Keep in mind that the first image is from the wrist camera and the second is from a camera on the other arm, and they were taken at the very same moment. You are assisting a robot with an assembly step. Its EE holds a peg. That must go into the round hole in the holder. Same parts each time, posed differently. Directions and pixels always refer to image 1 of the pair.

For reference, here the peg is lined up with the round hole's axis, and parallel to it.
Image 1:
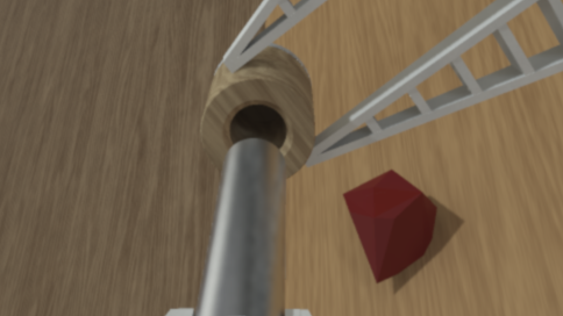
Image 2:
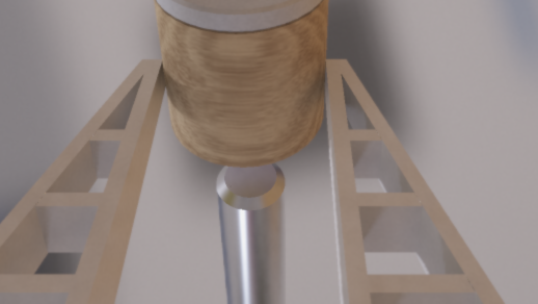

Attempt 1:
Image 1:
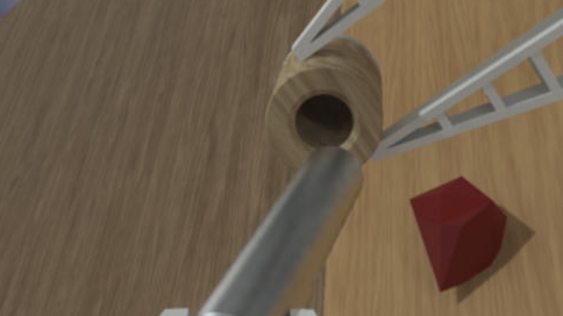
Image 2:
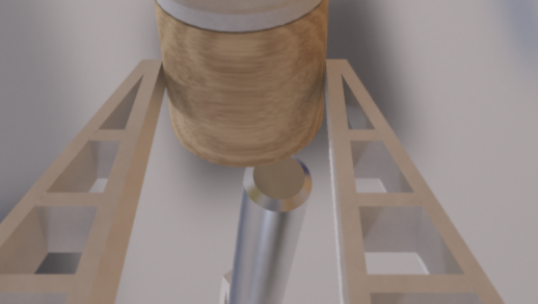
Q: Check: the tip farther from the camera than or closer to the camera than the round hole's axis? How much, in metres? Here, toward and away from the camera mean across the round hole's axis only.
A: farther, 0.005 m
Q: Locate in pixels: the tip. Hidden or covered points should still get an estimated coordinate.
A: x=334, y=173
